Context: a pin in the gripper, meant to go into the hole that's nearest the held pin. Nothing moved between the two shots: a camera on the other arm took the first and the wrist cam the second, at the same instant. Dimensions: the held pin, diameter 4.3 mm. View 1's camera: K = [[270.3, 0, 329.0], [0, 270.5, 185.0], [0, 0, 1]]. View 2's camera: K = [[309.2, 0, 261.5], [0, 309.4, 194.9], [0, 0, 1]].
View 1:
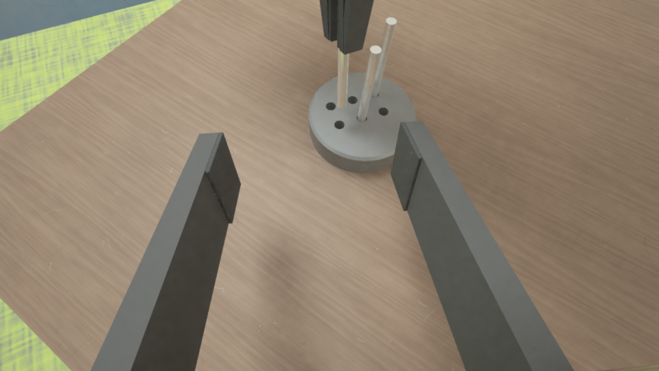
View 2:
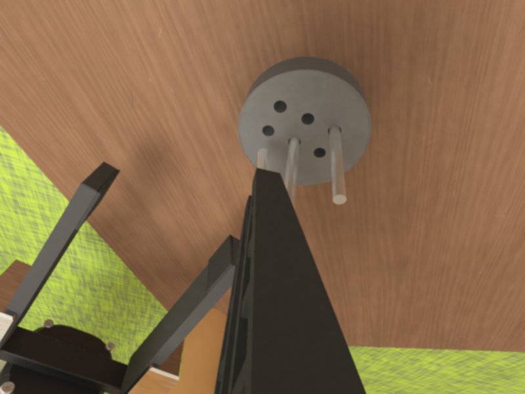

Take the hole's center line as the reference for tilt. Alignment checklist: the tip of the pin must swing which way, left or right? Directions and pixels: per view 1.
left
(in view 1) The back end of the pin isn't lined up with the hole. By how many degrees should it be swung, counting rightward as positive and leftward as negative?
+3°
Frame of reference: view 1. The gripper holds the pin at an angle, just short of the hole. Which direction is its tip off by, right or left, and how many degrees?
Right, 3 degrees
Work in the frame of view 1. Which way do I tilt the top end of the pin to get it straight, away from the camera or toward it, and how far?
Toward the camera, 13 degrees
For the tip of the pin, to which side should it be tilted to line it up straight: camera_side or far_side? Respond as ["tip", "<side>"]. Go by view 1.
["tip", "far_side"]
